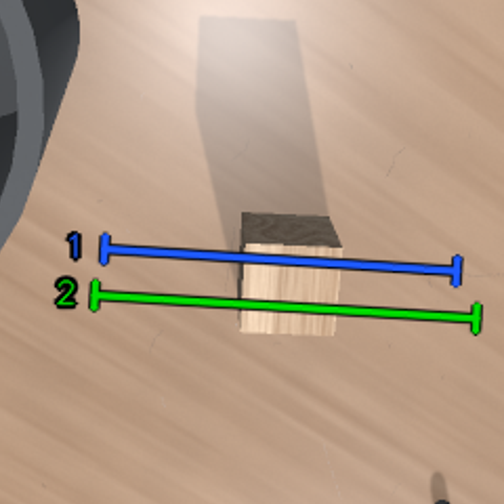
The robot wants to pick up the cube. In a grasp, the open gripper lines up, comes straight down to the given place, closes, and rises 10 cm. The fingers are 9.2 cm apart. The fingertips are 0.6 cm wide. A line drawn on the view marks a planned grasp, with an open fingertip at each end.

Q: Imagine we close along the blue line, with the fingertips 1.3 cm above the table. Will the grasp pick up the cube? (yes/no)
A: yes
